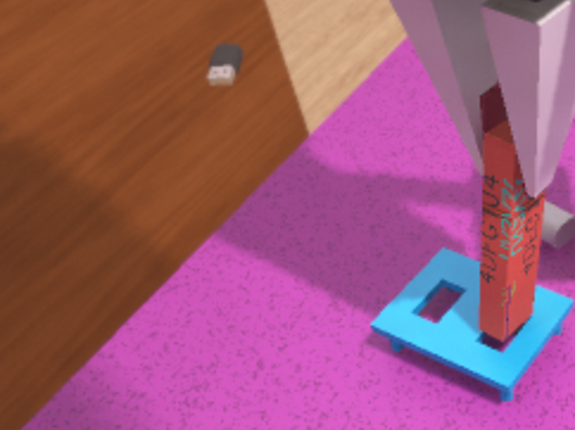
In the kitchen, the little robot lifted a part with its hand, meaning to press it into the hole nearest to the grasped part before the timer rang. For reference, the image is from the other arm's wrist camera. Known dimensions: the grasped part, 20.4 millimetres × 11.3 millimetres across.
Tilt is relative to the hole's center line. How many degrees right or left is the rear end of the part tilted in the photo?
7° right.
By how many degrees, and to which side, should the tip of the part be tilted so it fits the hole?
7° to the right
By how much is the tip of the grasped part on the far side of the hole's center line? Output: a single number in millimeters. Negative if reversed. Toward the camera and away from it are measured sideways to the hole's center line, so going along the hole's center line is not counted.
2
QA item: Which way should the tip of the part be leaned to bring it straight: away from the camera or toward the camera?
The tip should be leaned 4° away from the camera.
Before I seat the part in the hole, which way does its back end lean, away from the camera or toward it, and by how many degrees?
Away from the camera, by 4 degrees.
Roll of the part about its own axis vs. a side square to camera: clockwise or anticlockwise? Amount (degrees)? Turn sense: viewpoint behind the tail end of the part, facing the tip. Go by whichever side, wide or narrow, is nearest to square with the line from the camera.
Clockwise, 33°
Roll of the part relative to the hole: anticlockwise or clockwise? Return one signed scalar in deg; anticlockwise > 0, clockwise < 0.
-4
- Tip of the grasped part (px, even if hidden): (506, 322)
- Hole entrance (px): (503, 328)
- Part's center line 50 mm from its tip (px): (513, 214)
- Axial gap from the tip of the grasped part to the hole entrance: 2 mm
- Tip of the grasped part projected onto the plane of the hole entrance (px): (506, 324)
